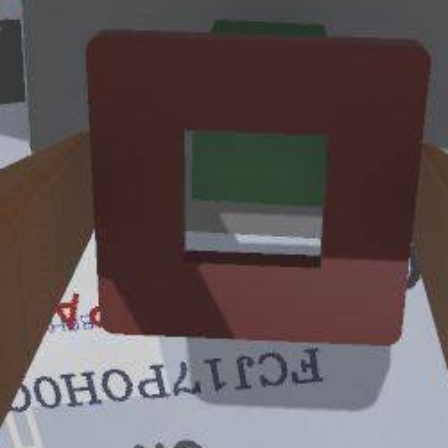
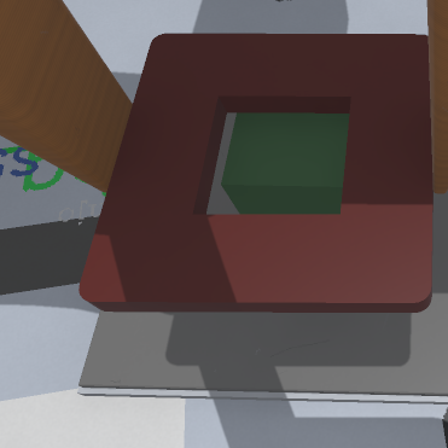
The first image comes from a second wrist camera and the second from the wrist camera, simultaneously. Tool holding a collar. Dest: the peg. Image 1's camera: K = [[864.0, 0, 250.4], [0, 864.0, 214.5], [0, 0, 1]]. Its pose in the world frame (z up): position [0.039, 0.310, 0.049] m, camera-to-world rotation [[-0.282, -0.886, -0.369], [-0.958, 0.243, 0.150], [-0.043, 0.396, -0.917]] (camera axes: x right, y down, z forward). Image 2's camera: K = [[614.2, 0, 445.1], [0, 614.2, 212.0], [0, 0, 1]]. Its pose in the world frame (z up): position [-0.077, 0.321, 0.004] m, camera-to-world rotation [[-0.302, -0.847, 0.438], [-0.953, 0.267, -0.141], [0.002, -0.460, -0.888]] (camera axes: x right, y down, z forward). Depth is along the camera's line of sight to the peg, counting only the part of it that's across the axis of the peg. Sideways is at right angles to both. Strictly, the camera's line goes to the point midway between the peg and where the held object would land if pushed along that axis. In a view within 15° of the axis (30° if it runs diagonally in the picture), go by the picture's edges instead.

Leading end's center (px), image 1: (254, 190)
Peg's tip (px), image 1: (260, 140)
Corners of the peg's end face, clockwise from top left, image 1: (193, 70), (333, 78), (323, 207), (191, 199)
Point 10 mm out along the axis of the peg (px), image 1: (258, 160)
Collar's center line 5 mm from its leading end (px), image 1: (253, 201)
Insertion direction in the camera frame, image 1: [0.04, -0.40, 0.92]
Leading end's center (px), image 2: (282, 167)
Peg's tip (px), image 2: (294, 132)
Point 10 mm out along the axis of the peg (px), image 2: (281, 99)
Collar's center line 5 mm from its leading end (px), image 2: (276, 152)
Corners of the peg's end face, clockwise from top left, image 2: (243, 82), (361, 84), (349, 187), (220, 184)
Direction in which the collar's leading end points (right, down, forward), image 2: [0.00, 0.46, 0.89]
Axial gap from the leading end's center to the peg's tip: 1.3 mm
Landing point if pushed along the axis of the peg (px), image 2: (284, 171)
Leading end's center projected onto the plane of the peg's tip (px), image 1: (254, 187)
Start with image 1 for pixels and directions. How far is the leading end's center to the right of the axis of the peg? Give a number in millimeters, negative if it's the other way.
-0.1
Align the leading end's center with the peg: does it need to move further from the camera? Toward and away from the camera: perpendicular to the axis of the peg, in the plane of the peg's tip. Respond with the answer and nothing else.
No
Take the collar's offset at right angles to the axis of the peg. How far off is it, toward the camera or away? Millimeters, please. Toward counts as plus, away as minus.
-8.6 mm
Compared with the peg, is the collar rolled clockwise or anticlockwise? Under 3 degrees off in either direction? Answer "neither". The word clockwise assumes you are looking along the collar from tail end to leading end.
neither
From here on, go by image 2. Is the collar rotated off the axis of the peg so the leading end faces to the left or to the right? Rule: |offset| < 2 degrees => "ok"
ok
